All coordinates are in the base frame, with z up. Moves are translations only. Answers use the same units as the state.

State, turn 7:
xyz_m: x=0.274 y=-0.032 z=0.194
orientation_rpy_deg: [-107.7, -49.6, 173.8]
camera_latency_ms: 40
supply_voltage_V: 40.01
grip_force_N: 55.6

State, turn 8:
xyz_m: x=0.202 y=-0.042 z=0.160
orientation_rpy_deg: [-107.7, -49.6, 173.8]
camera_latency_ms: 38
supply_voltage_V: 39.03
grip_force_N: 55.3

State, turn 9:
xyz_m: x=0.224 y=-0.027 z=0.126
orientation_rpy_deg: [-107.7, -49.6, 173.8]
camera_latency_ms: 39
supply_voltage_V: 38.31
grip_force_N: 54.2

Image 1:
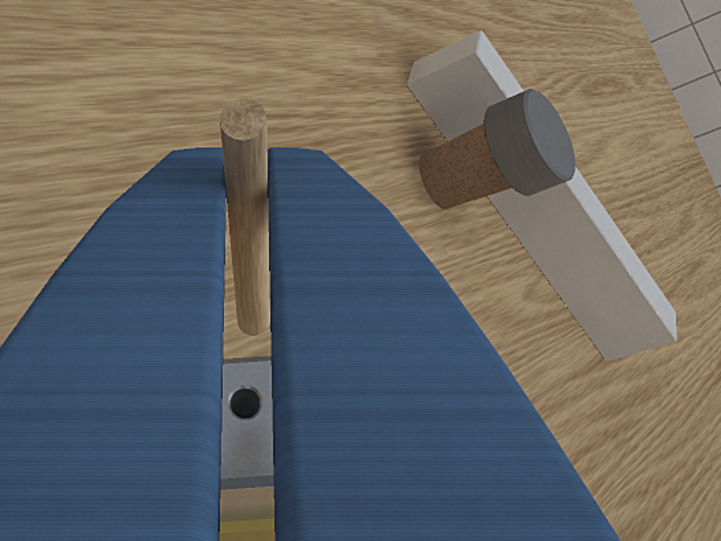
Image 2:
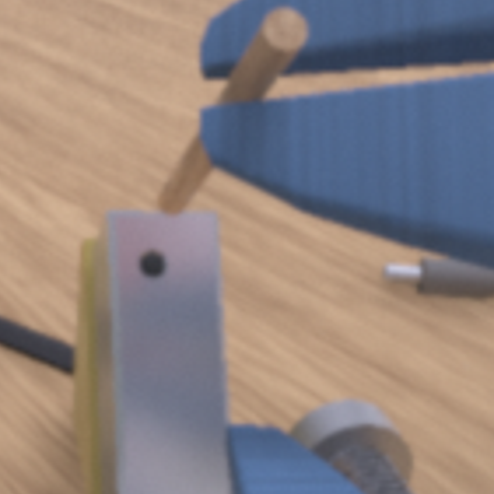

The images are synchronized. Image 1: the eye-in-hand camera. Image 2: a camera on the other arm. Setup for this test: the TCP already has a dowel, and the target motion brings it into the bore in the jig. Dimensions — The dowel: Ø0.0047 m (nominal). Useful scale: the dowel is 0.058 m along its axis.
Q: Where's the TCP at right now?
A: x=0.224 y=-0.027 z=0.126

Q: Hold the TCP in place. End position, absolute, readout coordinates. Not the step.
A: x=0.224 y=-0.027 z=0.126
